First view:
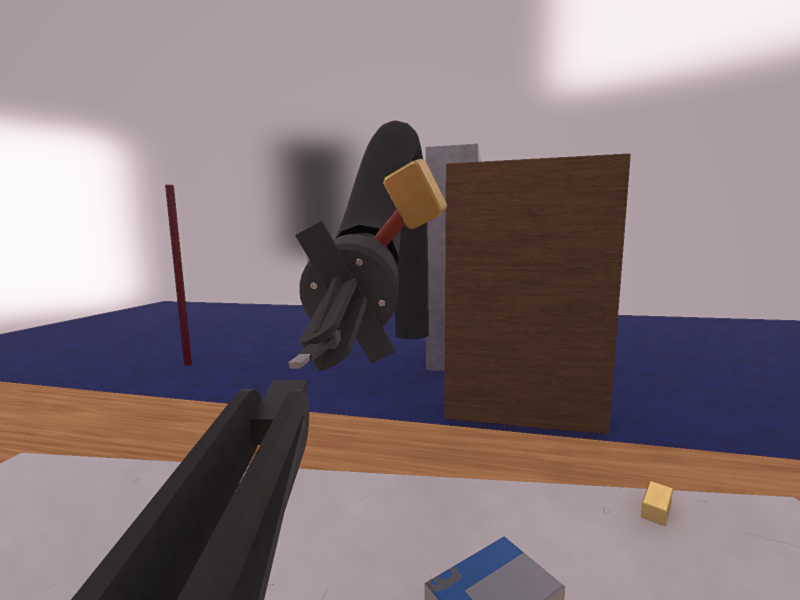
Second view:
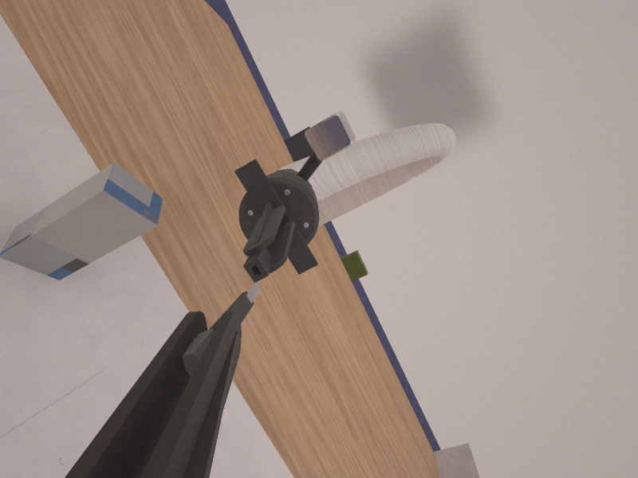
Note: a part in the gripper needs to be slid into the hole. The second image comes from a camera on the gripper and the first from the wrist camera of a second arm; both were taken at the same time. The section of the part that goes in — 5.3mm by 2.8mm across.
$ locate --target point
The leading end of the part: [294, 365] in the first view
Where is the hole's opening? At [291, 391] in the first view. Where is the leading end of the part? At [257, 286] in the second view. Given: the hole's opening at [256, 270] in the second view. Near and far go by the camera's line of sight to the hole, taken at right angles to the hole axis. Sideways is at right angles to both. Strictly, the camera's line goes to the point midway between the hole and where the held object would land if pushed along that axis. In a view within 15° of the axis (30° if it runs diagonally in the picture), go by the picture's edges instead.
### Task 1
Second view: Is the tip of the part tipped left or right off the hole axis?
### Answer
right
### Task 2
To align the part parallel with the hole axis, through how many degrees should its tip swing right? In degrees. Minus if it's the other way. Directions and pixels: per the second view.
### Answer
-10
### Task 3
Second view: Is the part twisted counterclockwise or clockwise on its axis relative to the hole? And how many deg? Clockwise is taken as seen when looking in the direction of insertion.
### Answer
2 degrees clockwise
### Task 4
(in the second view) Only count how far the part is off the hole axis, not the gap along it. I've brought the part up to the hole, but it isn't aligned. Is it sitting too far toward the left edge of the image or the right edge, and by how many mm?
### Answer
The right edge, 3.5 mm
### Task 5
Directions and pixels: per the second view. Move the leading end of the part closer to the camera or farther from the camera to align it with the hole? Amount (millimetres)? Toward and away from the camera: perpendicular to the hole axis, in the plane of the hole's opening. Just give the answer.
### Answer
0.2 mm closer
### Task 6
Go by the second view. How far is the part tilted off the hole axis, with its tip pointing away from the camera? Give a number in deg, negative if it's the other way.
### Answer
-6
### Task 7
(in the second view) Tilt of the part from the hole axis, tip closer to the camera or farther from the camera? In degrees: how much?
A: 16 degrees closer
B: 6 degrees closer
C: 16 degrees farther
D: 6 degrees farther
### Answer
B
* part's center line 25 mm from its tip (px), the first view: [313, 350]
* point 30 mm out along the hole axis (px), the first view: [309, 355]
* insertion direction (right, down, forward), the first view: [0.00, 0.30, -0.96]
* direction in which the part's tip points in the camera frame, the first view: [-0.08, 0.11, -0.99]
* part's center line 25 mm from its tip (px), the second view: [236, 313]
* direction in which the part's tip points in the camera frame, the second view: [0.18, -0.32, 0.93]
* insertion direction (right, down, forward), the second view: [-0.03, -0.30, 0.95]
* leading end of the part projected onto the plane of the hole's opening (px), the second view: [261, 273]
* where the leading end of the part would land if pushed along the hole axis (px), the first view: [283, 386]
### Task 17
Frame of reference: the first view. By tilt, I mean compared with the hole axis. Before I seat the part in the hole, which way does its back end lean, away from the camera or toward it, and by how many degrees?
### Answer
Away from the camera, by 8 degrees.
